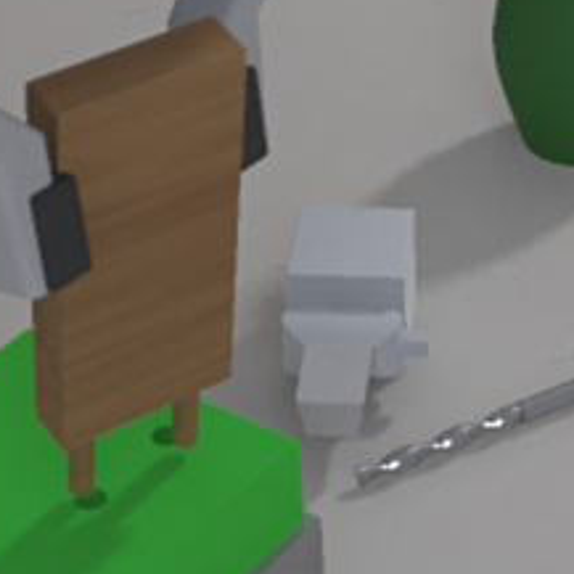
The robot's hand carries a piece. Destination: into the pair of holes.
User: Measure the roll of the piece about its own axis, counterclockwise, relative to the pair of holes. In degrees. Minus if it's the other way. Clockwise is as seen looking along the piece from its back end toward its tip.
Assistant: -20

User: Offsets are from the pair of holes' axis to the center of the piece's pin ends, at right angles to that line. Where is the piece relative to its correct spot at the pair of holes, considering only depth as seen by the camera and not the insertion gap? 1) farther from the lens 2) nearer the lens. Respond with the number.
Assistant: 2

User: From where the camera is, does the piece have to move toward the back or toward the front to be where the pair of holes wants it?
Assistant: back

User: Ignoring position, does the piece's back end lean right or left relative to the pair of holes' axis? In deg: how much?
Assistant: right, 4°

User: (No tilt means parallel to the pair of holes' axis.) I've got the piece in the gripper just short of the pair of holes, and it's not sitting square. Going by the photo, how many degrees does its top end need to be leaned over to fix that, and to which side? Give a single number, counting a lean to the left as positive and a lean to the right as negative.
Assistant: 4°

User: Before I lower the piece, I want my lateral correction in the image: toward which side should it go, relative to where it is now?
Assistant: The left.

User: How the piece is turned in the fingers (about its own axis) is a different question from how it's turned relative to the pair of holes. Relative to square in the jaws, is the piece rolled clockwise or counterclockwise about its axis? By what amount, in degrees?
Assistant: clockwise, 18°

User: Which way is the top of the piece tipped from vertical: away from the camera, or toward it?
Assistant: toward

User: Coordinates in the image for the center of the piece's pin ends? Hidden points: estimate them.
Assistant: (134, 464)

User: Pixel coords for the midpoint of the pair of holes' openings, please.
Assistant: (129, 466)

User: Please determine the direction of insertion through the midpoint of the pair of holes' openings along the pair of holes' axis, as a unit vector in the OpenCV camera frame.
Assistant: [-0.01, 0.82, 0.57]

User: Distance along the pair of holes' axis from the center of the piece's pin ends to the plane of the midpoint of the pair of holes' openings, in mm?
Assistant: 1.8 mm
